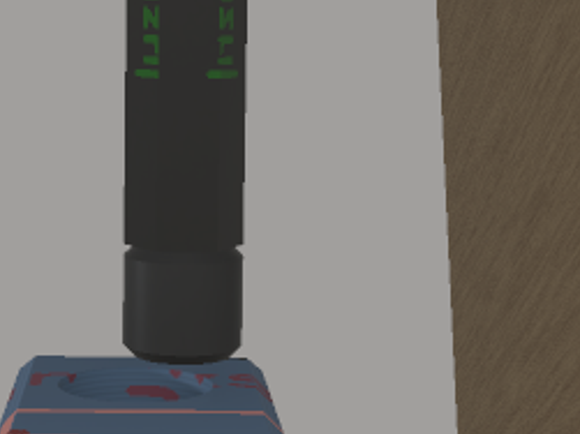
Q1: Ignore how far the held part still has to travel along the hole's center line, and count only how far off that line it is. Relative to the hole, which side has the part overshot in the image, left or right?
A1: Right

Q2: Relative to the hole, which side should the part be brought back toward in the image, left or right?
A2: Left

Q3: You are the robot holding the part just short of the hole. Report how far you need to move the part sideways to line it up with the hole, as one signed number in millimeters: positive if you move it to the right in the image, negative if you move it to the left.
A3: -4.2 mm
